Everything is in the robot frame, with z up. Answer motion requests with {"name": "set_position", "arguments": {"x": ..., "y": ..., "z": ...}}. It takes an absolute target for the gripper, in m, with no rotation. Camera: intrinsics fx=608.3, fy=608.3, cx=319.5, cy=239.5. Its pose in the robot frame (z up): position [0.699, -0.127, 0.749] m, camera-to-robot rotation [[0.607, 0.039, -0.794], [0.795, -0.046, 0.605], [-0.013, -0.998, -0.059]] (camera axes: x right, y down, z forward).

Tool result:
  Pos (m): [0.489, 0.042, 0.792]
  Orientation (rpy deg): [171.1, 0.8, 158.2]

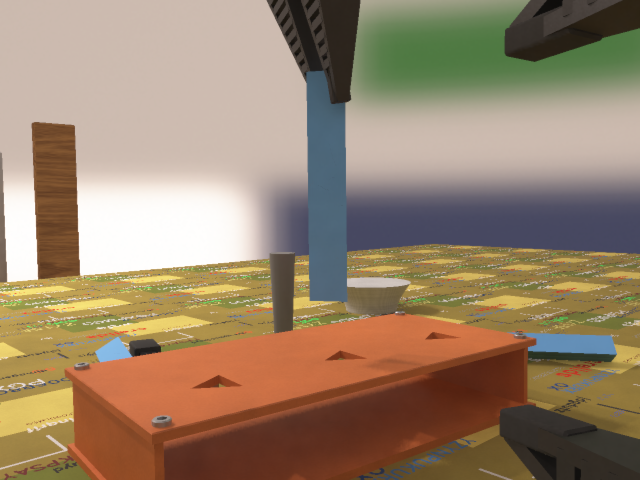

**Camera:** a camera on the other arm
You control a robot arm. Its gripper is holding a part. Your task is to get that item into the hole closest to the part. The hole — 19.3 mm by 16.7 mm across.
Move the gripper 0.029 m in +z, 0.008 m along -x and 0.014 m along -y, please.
{"name": "set_position", "arguments": {"x": 0.481, "y": 0.028, "z": 0.821}}
